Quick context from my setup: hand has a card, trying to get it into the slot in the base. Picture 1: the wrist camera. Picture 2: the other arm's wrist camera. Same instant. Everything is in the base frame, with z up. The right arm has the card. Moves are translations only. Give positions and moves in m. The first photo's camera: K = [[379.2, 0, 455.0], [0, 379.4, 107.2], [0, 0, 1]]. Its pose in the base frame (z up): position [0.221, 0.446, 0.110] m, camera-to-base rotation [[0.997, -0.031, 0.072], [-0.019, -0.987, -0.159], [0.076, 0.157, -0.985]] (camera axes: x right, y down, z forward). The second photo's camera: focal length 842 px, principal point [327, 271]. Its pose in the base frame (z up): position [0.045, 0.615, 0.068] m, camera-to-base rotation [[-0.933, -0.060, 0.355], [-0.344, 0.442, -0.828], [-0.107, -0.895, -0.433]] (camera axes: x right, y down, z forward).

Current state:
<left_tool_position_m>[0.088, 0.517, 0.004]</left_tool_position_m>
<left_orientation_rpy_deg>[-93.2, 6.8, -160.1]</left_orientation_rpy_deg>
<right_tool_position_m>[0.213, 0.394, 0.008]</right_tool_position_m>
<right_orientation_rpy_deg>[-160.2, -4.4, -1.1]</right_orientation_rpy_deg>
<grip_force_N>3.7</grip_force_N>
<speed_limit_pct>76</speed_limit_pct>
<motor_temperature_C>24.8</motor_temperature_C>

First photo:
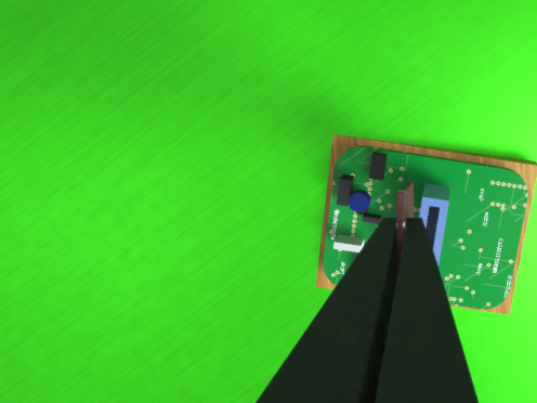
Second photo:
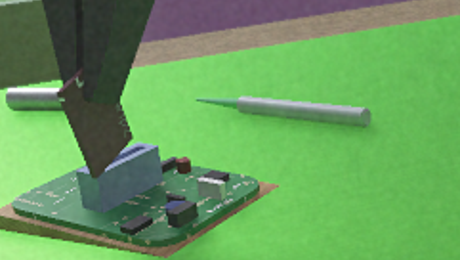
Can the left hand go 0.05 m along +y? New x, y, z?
[0.088, 0.567, 0.004]
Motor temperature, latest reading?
24.8 C
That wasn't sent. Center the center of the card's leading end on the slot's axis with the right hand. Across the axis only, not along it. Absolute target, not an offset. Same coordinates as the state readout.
[0.219, 0.383, 0.009]
